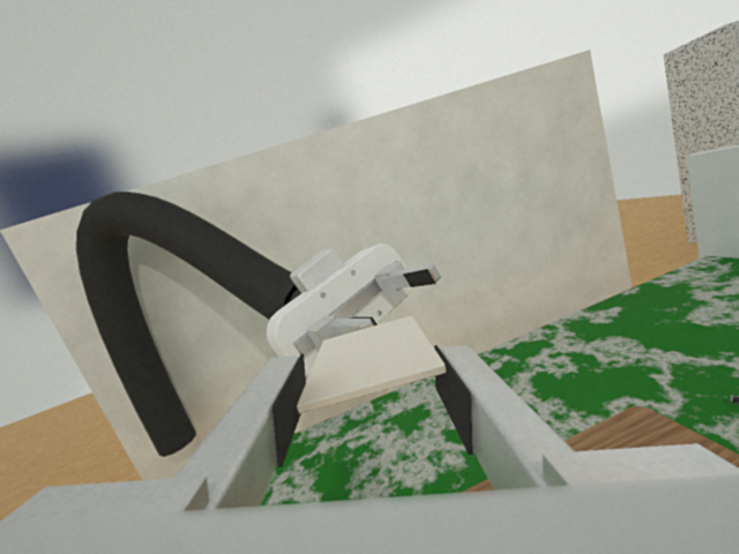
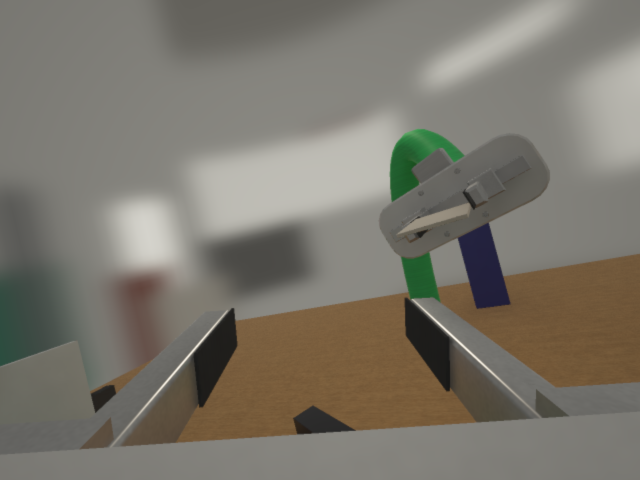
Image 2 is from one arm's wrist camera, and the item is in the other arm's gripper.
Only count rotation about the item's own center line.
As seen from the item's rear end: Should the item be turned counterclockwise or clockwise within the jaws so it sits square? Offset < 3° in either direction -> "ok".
Clockwise
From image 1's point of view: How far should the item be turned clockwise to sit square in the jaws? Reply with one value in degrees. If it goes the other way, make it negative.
13
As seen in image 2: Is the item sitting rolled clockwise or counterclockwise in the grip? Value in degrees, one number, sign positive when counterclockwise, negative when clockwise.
-13
